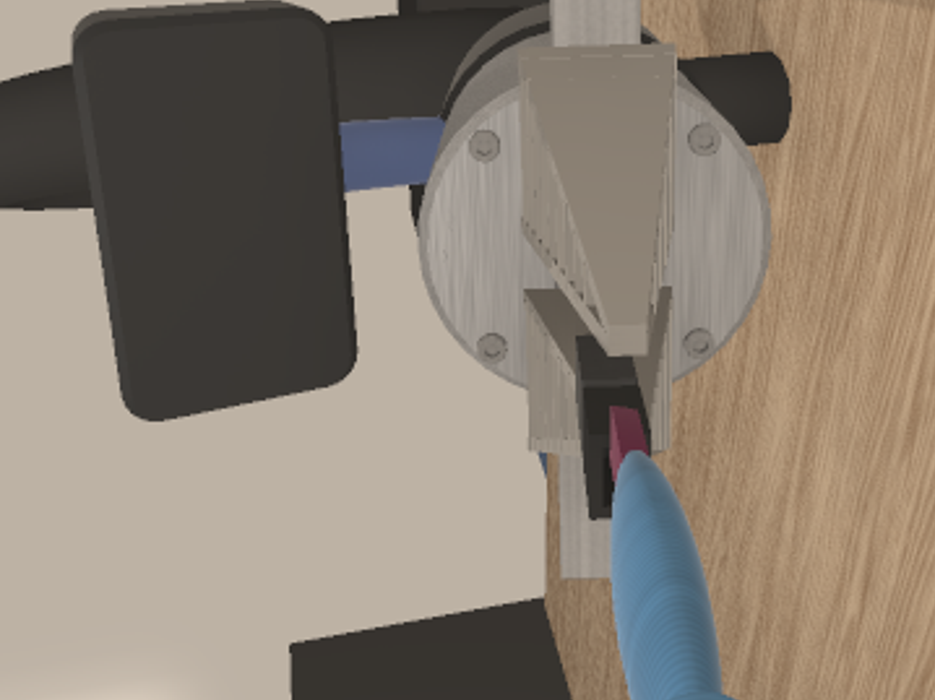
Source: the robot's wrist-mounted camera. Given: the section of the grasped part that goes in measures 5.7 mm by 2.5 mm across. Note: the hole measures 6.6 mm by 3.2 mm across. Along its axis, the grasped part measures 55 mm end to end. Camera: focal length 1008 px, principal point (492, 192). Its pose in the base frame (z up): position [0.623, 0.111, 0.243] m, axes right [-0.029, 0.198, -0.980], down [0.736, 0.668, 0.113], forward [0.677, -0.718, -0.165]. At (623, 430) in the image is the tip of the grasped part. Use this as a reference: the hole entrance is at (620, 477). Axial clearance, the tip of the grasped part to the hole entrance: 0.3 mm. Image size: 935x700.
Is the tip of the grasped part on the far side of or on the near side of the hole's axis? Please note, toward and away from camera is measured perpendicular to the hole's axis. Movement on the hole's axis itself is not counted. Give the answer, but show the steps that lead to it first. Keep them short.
Leading end at (623, 430), hole at (620, 477)
Gap along the axis ≈ 0.3 mm
Pushed straight in, it lands at (623, 429)
Its miss has a component of 46.9 px to the near side
Scale that way ≈ 9.37 px/mm
Offset = 46.9 / 9.37 = 5.0 mm
Answer: near side
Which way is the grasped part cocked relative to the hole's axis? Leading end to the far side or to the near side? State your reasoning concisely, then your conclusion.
If it were straight, the grasped part would be seen about 30° from end-on
It's seen about 32° from end-on
Its rear end leans 32 - 30 = 2° to the far side, so its leading end points to the near side
Answer: near side
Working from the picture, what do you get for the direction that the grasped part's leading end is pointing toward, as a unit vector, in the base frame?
[0.41, -0.89, -0.20]
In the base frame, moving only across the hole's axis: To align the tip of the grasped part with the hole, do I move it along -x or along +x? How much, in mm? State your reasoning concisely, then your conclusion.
Move right ≈ -1.1 mm, along [-0.22, 0.13, -0.97]
Move to the far side ≈ 5.0 mm, along [0.87, 0.48, -0.13]
x: -1.1 × -0.22 + 5.0 × 0.87 = 4.6 mm
Answer: 4.6 mm +x
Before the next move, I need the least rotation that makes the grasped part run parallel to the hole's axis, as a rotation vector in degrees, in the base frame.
[1, 0, 2]
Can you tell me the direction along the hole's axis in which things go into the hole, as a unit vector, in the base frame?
[0.44, -0.87, -0.21]
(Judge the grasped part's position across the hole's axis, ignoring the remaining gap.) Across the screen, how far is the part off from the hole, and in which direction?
1.1 mm to the right
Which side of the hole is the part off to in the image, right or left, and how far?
Right, 1.1 mm
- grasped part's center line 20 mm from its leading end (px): (653, 574)
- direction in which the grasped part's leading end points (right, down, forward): [0.01, -0.32, 0.95]
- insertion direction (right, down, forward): [0.02, -0.28, 0.96]
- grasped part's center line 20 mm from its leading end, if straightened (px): (650, 565)
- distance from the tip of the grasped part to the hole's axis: 5.1 mm
